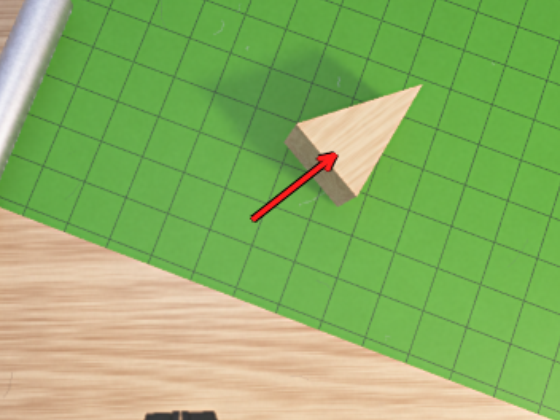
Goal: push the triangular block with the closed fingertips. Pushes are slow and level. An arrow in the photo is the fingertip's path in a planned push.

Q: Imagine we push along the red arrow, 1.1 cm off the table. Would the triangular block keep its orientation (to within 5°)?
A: Yes.
